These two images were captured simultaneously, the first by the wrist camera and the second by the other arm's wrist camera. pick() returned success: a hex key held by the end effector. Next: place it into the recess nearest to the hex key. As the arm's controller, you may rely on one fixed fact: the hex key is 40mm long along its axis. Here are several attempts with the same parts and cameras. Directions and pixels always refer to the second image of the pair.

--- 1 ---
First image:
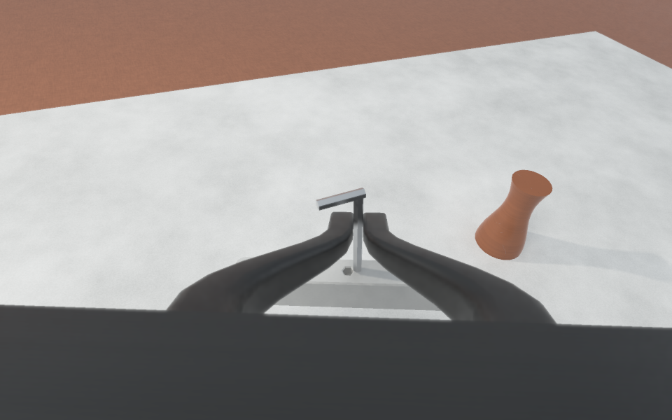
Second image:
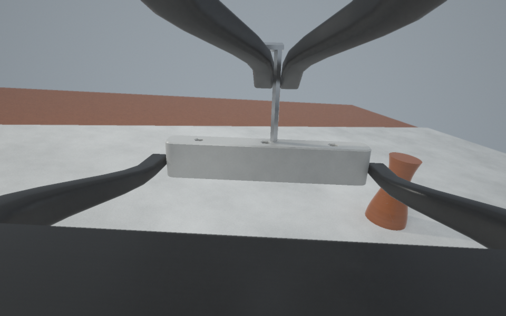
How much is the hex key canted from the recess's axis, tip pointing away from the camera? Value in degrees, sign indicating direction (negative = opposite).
0

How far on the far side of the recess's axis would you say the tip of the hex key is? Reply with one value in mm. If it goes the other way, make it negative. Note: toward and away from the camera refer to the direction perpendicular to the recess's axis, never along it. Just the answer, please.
+0.3

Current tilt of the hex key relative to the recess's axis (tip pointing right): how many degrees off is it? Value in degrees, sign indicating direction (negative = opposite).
0

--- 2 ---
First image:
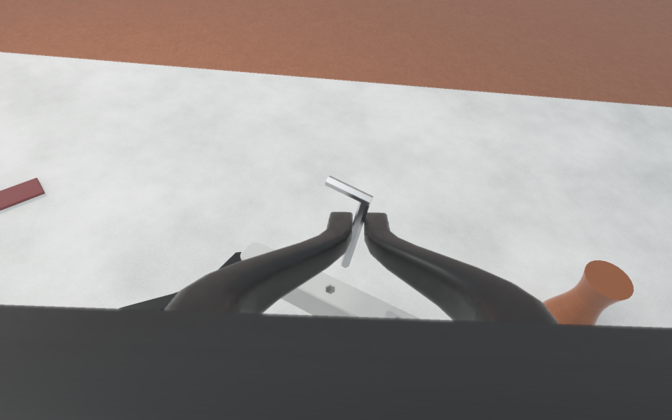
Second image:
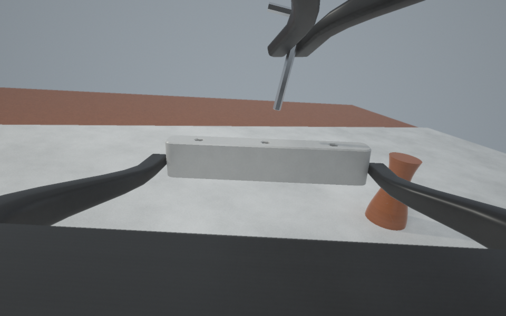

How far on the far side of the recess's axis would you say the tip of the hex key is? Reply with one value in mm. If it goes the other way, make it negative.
+4.5

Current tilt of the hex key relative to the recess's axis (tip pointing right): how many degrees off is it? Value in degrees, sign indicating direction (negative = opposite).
-12

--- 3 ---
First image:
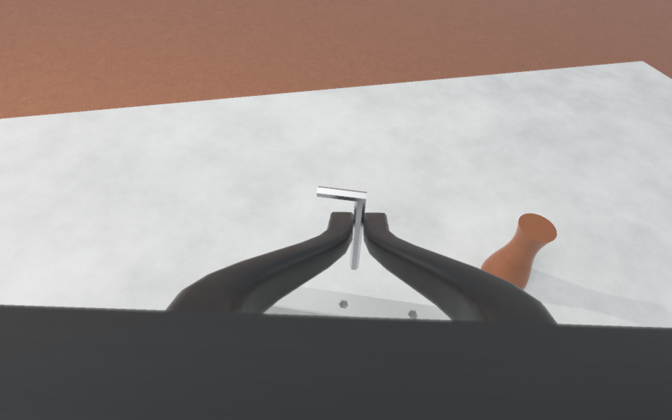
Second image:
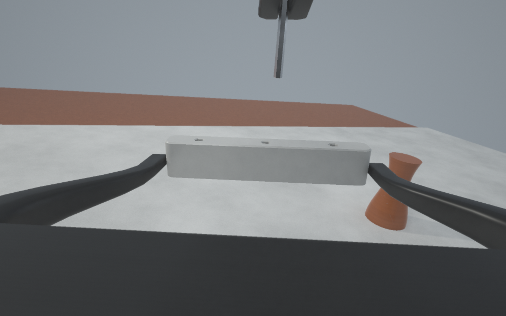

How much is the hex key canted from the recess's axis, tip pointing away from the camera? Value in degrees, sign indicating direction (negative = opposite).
+2

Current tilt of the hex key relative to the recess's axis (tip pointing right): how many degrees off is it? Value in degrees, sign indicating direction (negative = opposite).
-2

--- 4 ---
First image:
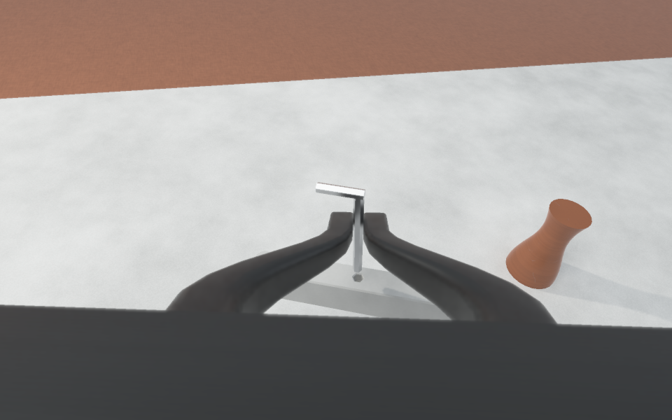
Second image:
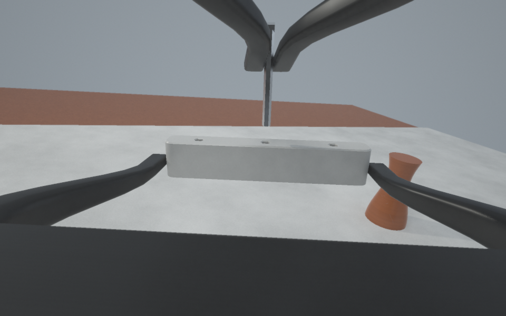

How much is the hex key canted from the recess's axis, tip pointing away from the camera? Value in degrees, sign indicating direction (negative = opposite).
0

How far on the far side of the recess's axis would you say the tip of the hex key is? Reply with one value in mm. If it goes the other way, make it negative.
-2.0

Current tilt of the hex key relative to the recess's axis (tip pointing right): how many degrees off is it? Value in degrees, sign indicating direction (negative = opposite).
0

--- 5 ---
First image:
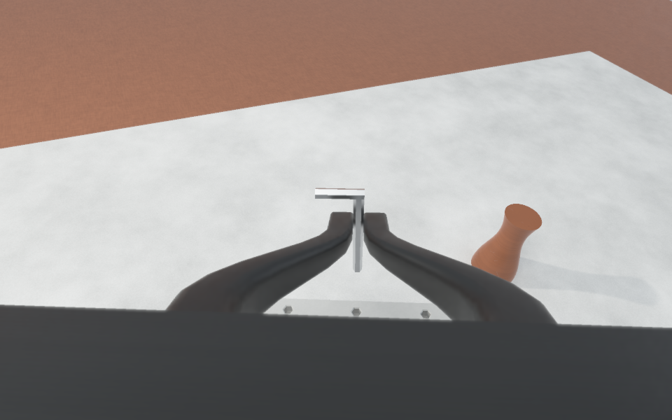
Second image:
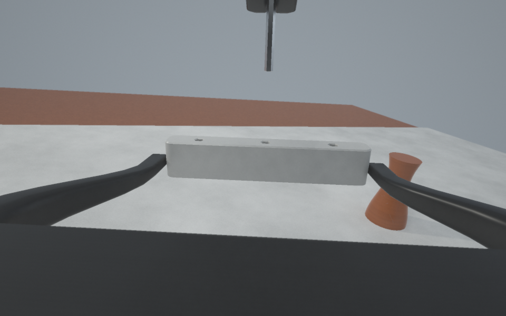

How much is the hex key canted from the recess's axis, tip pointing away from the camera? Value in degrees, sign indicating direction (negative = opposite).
0

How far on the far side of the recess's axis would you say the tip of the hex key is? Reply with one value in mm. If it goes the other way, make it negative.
0.0

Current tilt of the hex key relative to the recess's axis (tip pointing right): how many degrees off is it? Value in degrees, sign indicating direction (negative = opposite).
0
